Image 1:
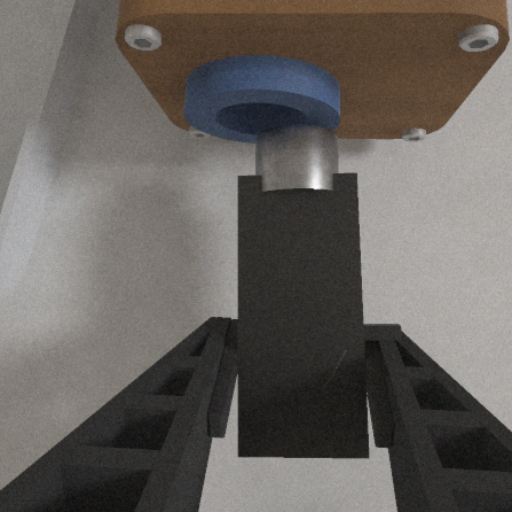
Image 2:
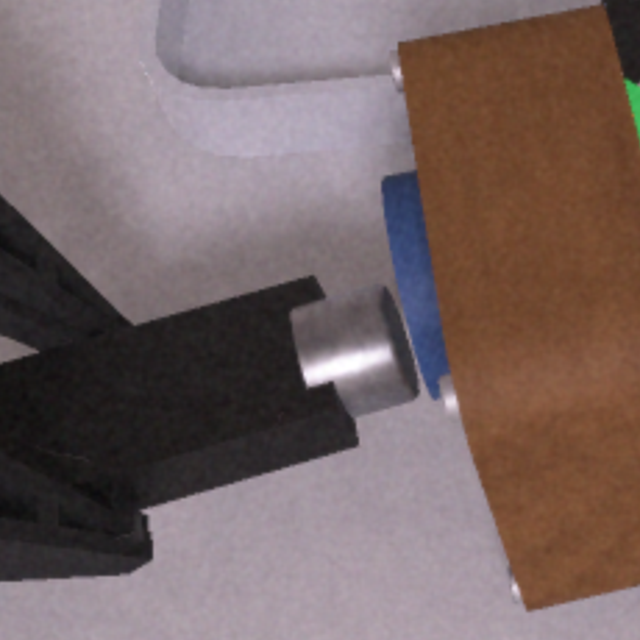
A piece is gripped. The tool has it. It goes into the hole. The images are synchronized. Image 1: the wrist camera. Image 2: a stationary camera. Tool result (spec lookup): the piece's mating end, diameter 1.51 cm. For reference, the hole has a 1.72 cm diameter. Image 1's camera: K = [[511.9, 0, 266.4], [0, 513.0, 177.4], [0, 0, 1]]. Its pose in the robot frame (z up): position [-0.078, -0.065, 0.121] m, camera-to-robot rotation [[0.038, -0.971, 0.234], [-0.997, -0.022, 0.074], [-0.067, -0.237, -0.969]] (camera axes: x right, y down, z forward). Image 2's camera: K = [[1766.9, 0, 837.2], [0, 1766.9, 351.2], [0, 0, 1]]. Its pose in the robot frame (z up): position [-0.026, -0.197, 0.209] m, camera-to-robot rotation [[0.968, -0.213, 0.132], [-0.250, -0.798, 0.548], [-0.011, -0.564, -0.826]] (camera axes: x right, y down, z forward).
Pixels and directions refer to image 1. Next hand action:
Swing the piece's back end 3° left and 3° closer to the camera, pivoting on its tip. Shift the piece 6.4 mm left and 1.4 mm closer to the camera. Then push it straight in.
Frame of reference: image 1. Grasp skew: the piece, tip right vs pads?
No
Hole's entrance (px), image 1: (262, 120)
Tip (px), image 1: (296, 135)
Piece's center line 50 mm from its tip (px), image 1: (302, 426)
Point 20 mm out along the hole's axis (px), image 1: (257, 229)
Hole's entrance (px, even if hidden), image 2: (410, 289)
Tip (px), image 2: (401, 340)
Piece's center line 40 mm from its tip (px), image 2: (76, 434)
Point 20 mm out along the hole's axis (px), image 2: (247, 322)
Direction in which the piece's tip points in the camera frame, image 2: [0.95, -0.28, 0.11]
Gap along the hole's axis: 2.2 mm
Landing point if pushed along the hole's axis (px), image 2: (419, 337)
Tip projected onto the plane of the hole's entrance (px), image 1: (296, 124)
